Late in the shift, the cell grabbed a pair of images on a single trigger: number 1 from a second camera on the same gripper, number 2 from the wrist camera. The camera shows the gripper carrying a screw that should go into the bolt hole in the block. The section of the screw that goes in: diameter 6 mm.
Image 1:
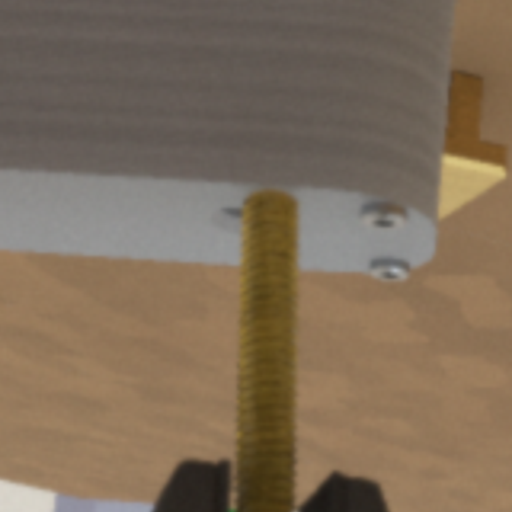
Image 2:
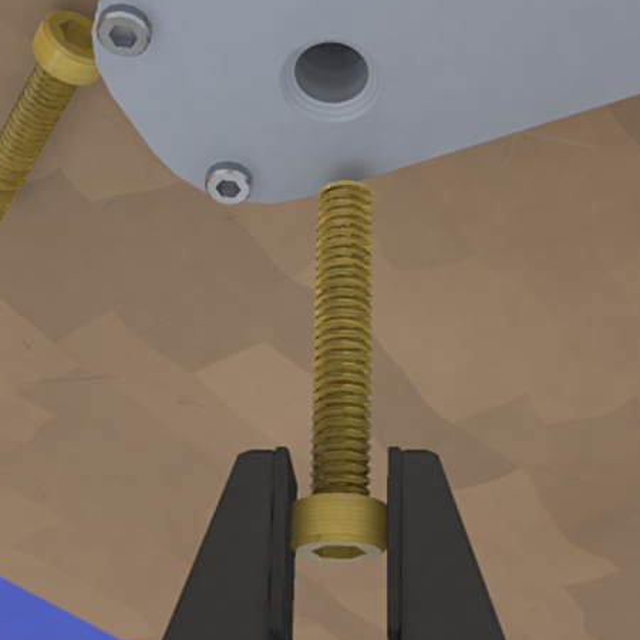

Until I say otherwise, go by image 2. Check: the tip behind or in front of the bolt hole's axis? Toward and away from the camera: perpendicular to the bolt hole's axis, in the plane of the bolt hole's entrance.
Behind

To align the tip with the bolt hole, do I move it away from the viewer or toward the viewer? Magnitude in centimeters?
Toward, 1.30 cm

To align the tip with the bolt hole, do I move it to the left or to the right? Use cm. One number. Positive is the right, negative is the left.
-0.17

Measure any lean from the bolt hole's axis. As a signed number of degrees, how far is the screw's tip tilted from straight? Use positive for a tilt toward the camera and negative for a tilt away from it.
+15°

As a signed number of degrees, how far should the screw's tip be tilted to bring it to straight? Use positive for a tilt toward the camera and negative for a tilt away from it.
-15°

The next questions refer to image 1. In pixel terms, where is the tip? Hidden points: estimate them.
(270, 203)

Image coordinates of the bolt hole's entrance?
(251, 222)

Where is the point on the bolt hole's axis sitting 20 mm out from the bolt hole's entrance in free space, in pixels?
(233, 396)

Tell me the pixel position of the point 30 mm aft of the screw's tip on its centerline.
(265, 480)

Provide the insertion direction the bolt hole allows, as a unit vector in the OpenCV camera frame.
[0.09, -0.99, 0.14]

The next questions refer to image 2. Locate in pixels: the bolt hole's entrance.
(331, 82)

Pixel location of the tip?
(345, 193)

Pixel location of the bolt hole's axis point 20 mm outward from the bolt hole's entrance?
(326, 226)

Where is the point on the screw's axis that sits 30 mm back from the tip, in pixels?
(340, 459)

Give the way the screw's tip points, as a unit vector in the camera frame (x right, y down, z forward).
[0.00, -0.93, 0.37]

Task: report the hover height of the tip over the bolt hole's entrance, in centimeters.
0.18 cm

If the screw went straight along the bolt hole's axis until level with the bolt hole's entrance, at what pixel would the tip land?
(345, 182)

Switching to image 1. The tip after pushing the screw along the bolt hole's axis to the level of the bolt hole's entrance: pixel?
(272, 186)

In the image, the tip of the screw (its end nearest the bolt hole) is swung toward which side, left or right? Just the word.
left

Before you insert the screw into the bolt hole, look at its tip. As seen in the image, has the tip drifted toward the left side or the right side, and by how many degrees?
The left side, 4 degrees
